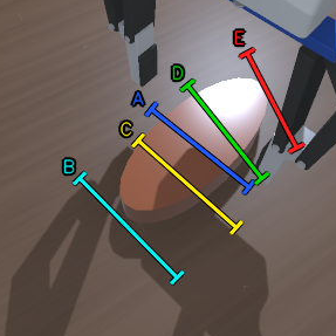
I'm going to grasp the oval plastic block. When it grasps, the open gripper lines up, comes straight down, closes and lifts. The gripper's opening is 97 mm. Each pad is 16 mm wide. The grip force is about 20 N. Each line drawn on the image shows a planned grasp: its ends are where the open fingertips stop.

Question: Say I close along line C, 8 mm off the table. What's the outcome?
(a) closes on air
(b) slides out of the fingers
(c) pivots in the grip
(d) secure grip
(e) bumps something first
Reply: d
